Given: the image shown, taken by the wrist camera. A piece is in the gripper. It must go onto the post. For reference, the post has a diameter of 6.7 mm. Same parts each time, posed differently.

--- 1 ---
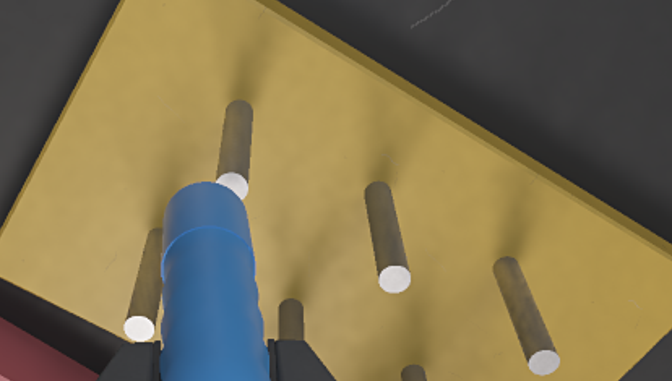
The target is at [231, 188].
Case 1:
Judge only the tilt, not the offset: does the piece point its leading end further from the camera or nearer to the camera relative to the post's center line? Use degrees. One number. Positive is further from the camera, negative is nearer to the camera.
5.8

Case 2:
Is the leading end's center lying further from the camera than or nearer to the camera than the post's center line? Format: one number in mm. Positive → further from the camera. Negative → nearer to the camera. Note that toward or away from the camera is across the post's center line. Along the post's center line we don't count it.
0.7

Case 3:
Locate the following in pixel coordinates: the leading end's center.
[205, 221]

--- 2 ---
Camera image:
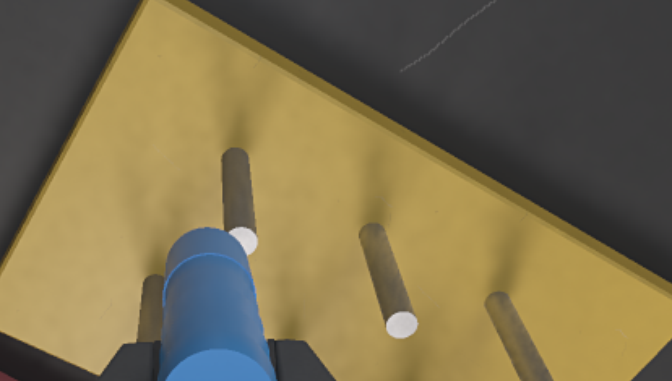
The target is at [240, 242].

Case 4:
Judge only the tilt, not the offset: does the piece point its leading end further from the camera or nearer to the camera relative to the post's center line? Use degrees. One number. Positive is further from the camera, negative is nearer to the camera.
15.3

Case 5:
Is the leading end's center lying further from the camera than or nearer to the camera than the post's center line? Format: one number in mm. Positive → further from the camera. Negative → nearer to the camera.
-0.3

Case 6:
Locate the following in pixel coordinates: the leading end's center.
[207, 267]

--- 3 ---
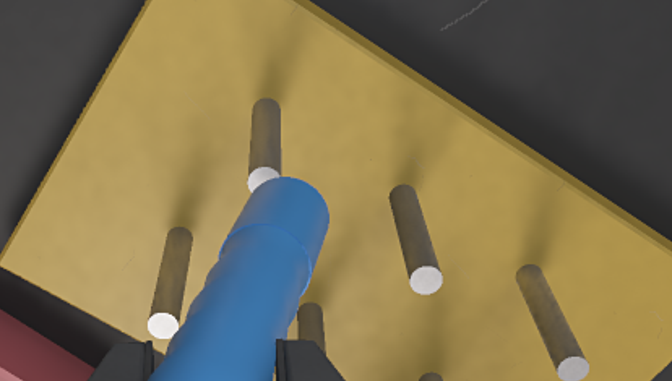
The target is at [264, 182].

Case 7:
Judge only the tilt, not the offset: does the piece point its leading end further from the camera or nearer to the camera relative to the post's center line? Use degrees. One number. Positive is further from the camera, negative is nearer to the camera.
2.5

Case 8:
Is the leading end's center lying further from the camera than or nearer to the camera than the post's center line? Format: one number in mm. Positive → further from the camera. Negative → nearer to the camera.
1.4

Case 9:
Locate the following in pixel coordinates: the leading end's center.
[287, 216]

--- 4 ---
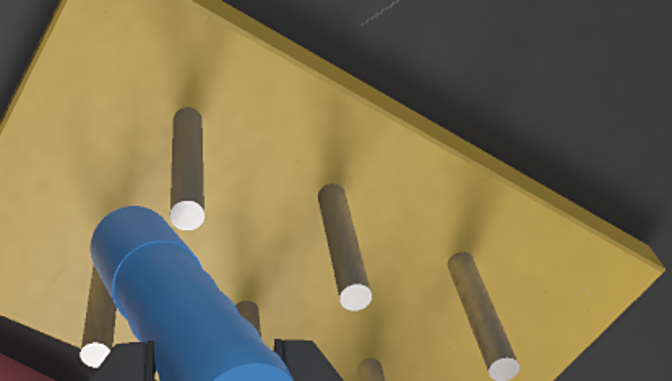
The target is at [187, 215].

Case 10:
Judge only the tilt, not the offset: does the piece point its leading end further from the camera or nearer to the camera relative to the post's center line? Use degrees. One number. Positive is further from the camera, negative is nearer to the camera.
15.7

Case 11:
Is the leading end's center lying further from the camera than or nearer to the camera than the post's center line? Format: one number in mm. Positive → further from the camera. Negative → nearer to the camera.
2.7

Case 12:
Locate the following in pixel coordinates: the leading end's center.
[131, 246]

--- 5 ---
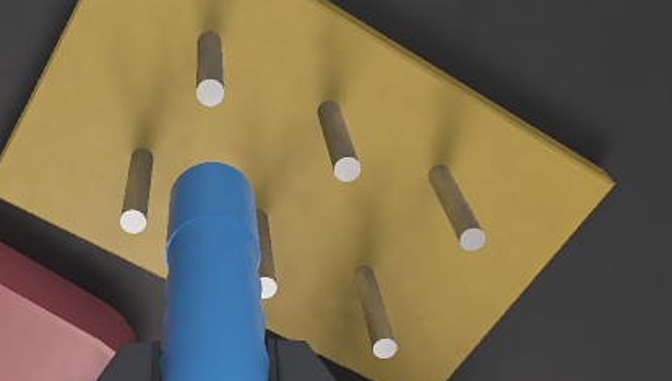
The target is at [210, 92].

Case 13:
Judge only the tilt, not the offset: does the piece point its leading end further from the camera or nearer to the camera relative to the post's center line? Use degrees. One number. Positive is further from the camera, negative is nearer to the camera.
0.0

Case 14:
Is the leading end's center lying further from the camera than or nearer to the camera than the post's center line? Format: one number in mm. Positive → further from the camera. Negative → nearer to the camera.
0.0

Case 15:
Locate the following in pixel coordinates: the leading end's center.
[212, 200]

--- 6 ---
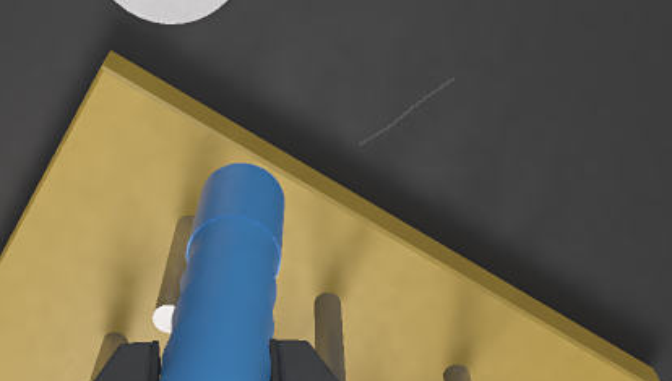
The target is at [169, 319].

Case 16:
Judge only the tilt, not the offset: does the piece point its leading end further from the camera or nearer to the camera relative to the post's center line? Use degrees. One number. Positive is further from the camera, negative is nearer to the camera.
-0.2

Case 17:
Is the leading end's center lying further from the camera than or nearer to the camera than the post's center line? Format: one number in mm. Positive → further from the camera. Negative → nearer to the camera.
-30.5

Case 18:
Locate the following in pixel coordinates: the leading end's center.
[242, 201]

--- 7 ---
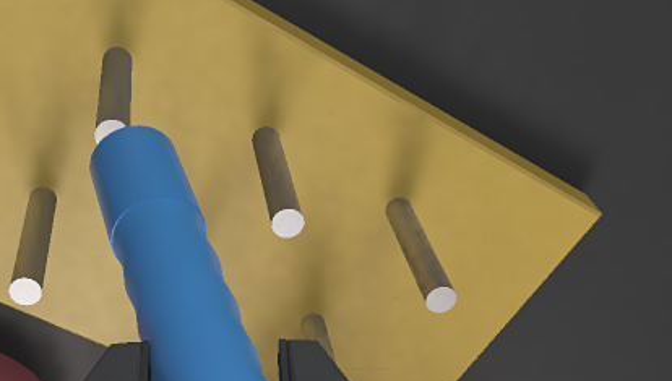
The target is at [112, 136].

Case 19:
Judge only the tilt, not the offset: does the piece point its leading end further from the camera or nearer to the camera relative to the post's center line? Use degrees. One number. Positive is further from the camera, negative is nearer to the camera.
-6.9

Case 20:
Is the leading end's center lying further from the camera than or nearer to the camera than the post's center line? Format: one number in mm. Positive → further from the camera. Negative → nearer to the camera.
-0.7

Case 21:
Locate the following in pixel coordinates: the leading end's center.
[133, 163]
